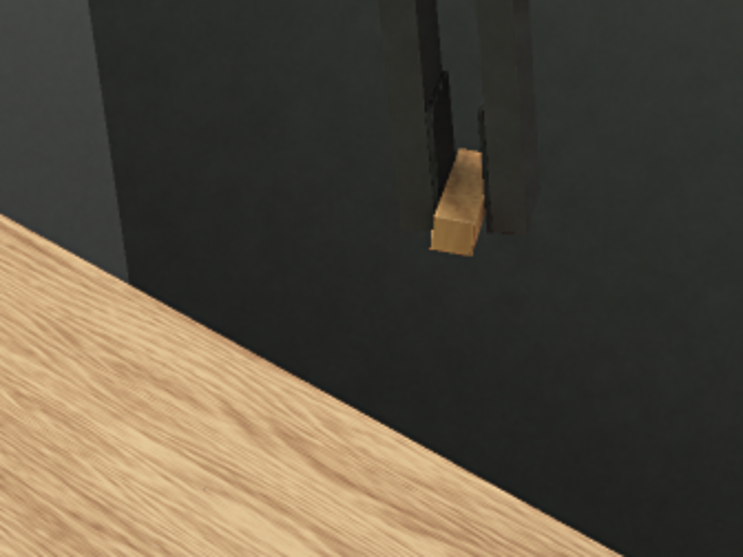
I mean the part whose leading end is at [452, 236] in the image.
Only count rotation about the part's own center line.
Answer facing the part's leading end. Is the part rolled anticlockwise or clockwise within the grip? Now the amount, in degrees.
10° clockwise
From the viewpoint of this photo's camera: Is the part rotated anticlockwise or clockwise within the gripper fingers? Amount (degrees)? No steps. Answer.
10° clockwise
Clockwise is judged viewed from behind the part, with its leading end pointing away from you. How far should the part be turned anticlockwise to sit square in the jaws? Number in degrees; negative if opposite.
-10
